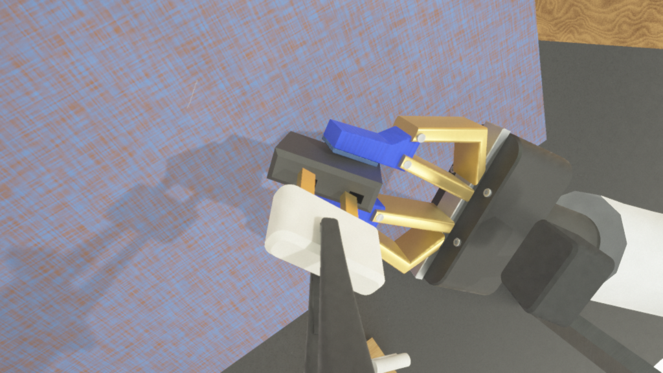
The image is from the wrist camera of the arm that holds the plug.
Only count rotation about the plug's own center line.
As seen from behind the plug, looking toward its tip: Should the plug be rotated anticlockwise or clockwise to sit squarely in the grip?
anticlockwise
